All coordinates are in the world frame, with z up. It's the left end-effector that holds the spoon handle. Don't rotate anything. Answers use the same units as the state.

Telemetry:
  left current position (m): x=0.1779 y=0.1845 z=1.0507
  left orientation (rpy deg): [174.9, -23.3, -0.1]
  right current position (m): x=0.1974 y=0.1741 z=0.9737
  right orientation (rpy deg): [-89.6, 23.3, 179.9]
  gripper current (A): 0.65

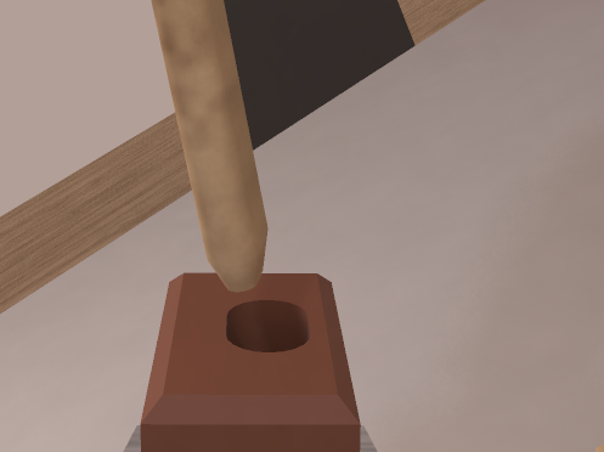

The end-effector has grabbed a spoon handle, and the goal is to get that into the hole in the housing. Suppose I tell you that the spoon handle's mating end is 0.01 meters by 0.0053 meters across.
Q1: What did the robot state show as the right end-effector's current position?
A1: x=0.1974 y=0.1741 z=0.9737

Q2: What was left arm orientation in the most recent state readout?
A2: [174.9, -23.3, -0.1]
